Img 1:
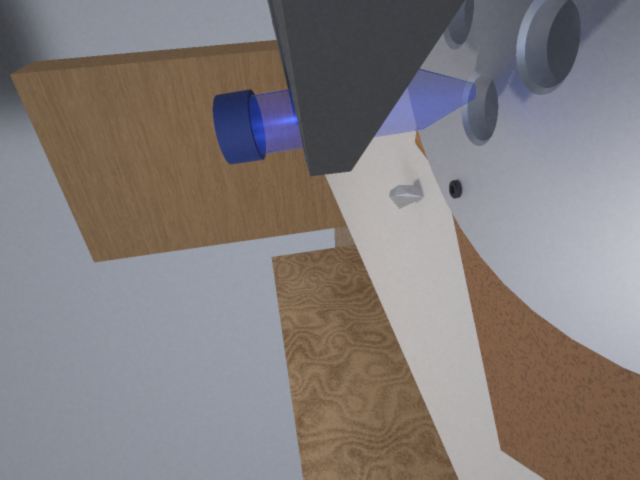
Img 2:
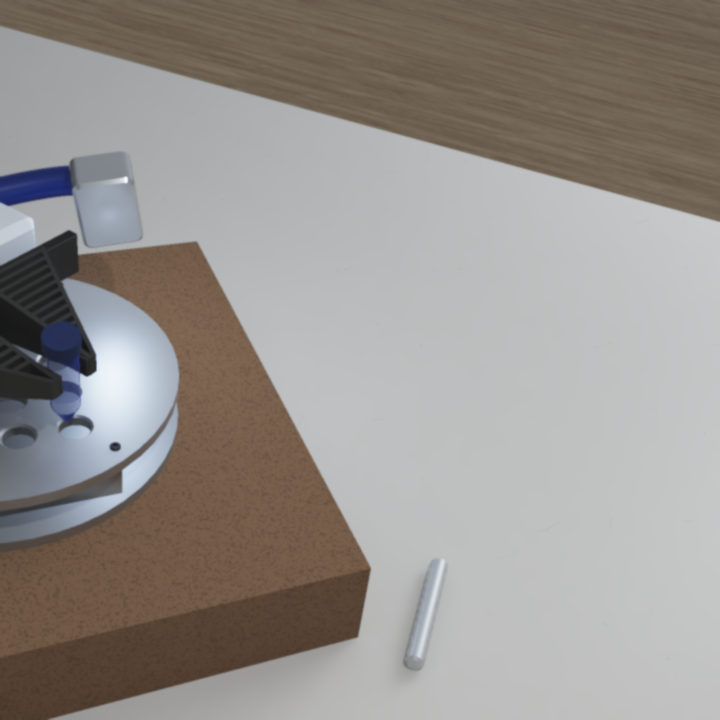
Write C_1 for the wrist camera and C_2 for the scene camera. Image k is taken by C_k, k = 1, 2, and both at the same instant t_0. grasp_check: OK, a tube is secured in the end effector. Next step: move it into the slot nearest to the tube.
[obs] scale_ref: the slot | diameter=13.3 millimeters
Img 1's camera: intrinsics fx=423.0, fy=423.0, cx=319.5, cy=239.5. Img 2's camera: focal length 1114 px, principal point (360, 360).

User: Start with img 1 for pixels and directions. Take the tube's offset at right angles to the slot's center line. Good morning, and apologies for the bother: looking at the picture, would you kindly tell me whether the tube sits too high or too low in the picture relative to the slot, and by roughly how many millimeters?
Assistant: Too high, by 3.7 mm

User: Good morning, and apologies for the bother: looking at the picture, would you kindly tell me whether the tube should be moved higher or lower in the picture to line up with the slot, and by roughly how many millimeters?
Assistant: Lower, by 3.7 mm

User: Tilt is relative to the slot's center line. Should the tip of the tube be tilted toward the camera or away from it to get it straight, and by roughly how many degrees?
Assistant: Away from the camera, 12°

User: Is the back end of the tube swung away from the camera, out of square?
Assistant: Yes

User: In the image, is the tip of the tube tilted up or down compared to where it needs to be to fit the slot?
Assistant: up

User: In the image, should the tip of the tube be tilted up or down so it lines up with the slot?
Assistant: down

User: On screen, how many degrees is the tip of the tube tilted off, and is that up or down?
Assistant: 3°, up

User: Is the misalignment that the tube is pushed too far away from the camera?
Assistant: No

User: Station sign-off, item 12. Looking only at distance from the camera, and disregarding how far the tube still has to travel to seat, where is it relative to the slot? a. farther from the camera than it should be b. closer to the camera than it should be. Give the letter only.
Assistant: b

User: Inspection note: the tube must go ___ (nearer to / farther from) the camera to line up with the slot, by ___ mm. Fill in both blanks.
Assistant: Farther from, 2.0 mm
